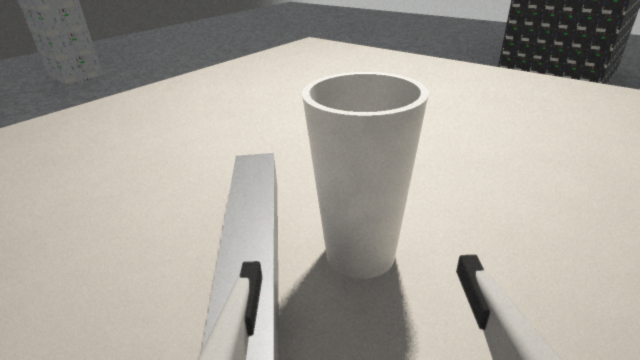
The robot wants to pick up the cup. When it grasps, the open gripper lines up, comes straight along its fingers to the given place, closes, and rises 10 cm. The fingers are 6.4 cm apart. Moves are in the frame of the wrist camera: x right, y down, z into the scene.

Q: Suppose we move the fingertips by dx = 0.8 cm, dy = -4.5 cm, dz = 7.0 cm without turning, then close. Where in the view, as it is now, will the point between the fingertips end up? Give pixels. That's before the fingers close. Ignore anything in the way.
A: [361, 147]

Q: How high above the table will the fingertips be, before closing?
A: 8.0 cm

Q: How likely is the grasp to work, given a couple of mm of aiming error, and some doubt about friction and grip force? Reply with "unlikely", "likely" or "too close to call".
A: likely

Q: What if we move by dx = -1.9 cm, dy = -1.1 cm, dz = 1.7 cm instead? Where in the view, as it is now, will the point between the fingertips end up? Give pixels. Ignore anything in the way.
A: [304, 227]

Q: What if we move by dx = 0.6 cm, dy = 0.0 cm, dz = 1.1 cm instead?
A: [372, 259]

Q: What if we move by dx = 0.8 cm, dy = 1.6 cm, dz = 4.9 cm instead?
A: [367, 279]
